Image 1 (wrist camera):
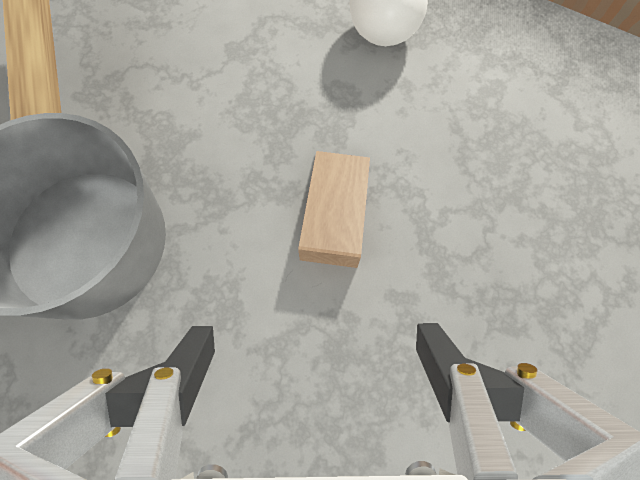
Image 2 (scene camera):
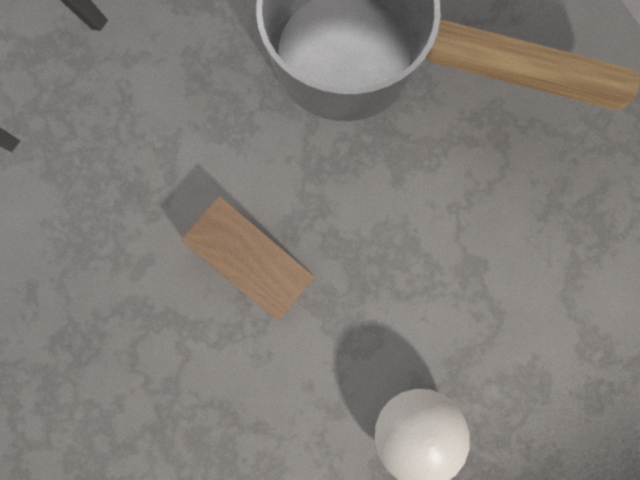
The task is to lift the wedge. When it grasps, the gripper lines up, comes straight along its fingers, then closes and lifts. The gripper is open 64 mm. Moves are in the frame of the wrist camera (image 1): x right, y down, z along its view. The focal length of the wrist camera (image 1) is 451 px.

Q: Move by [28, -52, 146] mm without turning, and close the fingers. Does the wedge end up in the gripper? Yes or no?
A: No

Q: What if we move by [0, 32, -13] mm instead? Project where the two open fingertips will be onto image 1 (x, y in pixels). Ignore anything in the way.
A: [203, 459] and [426, 456]

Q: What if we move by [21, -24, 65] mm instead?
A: [292, 256] and [431, 255]

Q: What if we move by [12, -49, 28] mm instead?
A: [262, 193] and [431, 192]

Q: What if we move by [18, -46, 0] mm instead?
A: [271, 192] and [473, 190]

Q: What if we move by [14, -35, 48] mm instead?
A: [274, 232] and [426, 230]

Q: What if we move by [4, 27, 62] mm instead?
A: [255, 368] and [396, 366]
